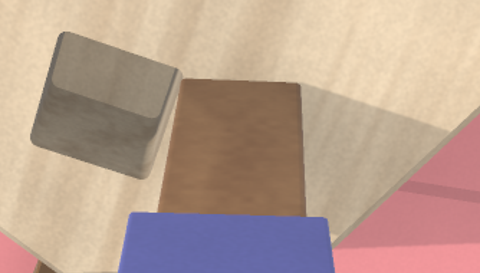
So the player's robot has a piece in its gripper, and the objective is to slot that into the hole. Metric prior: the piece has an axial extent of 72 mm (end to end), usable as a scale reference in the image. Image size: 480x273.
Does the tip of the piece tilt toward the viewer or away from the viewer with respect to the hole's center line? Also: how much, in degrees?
0°

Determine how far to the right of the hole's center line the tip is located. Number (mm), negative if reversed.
20.9

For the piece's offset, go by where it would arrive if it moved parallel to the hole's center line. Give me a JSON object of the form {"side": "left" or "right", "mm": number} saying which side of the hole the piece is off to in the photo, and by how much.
{"side": "right", "mm": 20.9}

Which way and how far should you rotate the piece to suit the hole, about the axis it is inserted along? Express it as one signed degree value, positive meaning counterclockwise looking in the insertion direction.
-18°

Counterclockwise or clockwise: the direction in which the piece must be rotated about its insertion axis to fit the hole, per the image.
clockwise

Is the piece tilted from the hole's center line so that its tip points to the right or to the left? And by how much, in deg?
1° right

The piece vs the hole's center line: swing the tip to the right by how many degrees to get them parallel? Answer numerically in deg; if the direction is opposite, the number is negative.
-1

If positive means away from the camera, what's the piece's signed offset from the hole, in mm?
+1.1 mm

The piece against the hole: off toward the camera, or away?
away
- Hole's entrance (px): (105, 108)
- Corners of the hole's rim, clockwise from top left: (60, 28), (185, 71), (147, 182), (27, 143)
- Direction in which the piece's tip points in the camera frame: [0.02, -0.54, 0.84]
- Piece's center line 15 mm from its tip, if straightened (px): (238, 177)
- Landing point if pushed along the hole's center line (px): (239, 134)
